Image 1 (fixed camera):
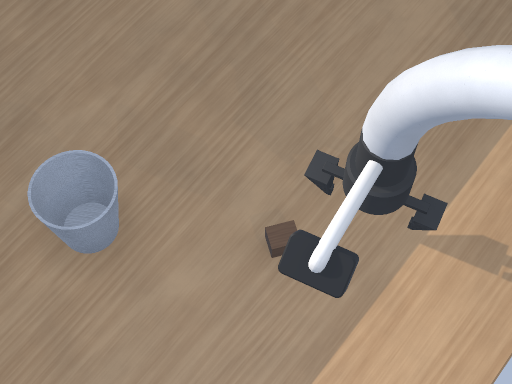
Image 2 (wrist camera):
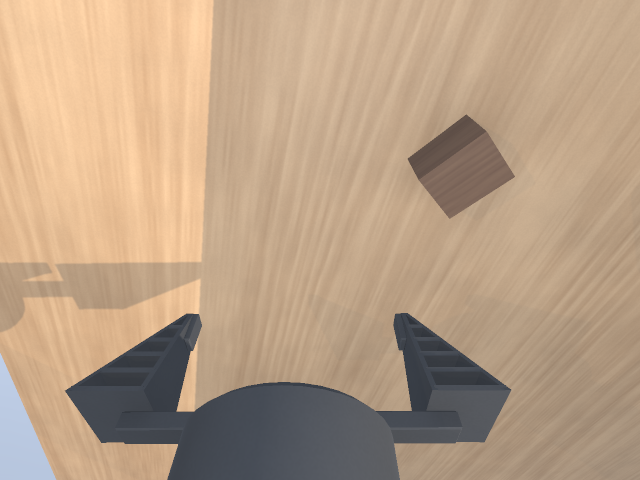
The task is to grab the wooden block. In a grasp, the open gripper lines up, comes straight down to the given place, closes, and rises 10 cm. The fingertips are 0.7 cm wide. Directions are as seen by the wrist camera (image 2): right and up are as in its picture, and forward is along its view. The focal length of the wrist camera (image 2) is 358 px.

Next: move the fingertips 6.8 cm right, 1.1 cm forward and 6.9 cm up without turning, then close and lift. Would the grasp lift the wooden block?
Yes.

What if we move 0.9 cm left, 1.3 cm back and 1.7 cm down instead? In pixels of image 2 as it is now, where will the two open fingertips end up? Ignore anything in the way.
[167, 369] and [378, 369]

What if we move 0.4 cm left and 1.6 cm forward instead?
[204, 311] and [379, 311]

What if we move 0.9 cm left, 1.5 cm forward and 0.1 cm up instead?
[192, 310] and [367, 310]
